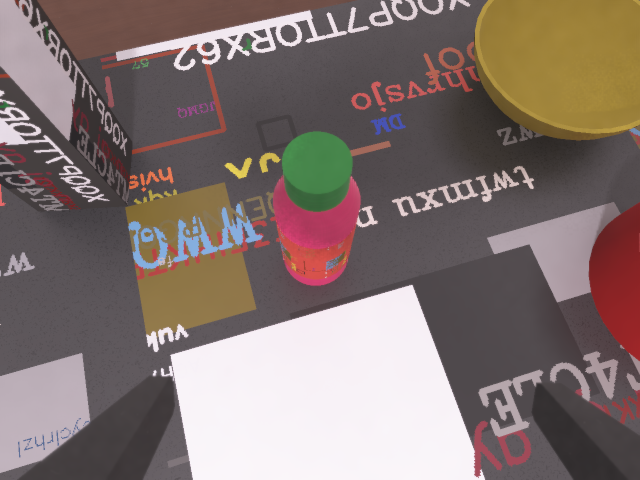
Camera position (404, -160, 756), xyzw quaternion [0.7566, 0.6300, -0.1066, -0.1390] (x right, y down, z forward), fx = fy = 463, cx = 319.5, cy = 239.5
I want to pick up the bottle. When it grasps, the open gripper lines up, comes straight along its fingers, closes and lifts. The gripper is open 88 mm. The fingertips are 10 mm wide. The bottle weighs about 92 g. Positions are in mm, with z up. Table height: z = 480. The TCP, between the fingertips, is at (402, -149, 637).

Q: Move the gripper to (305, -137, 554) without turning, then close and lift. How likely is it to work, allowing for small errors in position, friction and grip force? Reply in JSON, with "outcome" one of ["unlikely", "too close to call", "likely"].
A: {"outcome": "likely"}

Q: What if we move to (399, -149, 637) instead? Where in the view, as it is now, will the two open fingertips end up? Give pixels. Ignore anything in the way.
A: (173, 379) and (530, 386)

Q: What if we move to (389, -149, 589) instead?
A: (209, 357) and (460, 362)

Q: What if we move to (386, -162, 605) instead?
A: (159, 349) and (435, 354)

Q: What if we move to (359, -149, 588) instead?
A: (202, 278) and (436, 282)
